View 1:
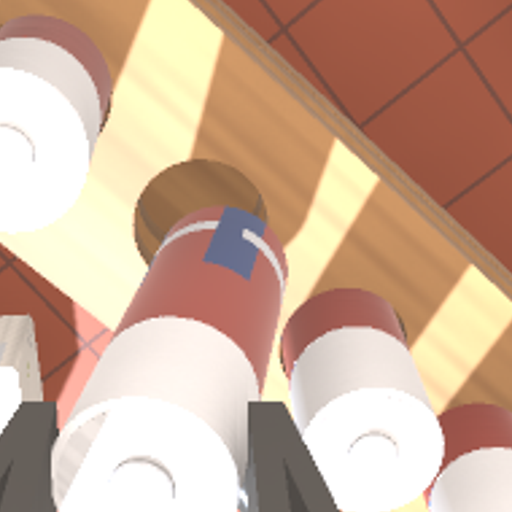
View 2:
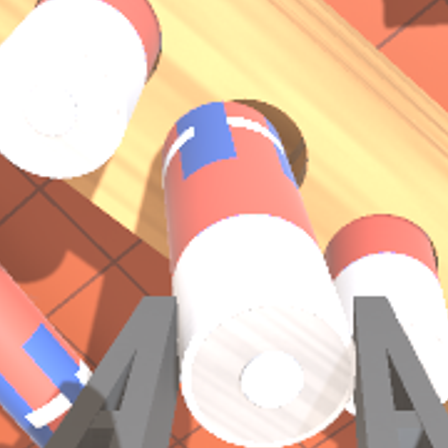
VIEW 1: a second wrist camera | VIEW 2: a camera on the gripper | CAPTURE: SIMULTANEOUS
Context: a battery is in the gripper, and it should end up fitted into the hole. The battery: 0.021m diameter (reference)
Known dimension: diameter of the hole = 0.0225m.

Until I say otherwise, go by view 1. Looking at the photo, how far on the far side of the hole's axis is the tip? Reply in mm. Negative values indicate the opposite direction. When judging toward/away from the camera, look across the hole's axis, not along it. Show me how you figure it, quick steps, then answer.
View 1: tip at [222, 270], hole at [200, 226]
View 2: tip at [222, 160], hole at [246, 159]
Let g be the gap along the axis, d the offset away from view 1's camera, and s the offset to the right in view 1
s ≈ 3.3 mm
In view 1 it looks 6.8 mm out along the axis: 0.31 g + 0.95 d - 0.03 s = 6.8
In view 2 it looks 0.7 mm out along the axis: 0.35 g - 0.92 d + 0.18 s = 0.7
Solving: g = 10.4 mm, d = 3.9 mm
Answer: 3.9
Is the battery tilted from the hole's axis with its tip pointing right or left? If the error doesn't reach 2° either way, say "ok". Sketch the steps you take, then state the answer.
Tip at [222, 270]
50 mm back along its center line: [172, 406]
If it were straight, that would be at [231, 410]
The difference has a component of 58.8 px left
At about 8.17 px/mm, that's 58.8 / 8.17 = 7.2 mm
Its tail end leans asin(7.2 / 50) = 8° that way, so its tip points right
Answer: right
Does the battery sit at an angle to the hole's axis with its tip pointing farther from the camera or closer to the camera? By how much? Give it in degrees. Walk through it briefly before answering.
Tip at [222, 270]
50 mm back along its center line: [172, 406]
If it were straight, that would be at [231, 410]
The difference has a component of 4.9 px closer to the camera
At about 7.32 px/mm, that's 4.9 / 7.32 = 0.7 mm
Its tail end leans asin(0.7 / 50) = 1° that way, so its tip points farther from the camera
Answer: 1° farther
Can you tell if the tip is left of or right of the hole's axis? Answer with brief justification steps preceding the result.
Tip at [222, 270], hole at [200, 226]
Gap along the axis ≈ 10.4 mm
Pushed straight in, it lands at [221, 248]
Its miss has a component of 19.8 px right
Scale that way ≈ 6.0 px/mm
Offset = 19.8 / 6.0 = 3.3 mm
Answer: right
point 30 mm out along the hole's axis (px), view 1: [201, 292]
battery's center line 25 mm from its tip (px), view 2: [236, 219]
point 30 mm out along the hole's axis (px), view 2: [237, 227]
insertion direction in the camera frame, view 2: [0.00, -0.52, 0.86]
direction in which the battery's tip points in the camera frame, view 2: [-0.14, -0.52, 0.84]
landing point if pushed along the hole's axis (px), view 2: [226, 139]
